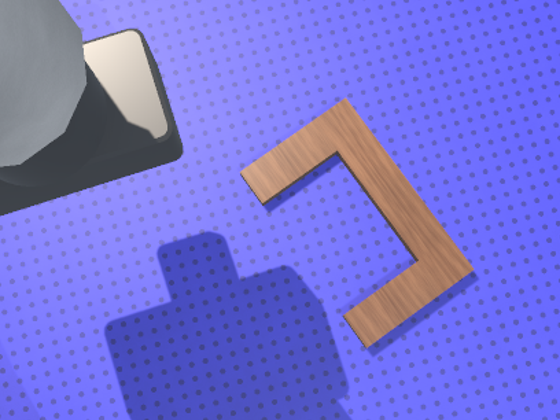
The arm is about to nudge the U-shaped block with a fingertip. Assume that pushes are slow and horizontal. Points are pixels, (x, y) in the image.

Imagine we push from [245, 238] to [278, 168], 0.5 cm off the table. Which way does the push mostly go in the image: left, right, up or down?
up

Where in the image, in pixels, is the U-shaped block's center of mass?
[368, 212]

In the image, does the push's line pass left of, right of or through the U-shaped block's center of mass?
Left of it

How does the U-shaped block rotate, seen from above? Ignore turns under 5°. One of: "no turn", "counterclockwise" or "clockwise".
clockwise
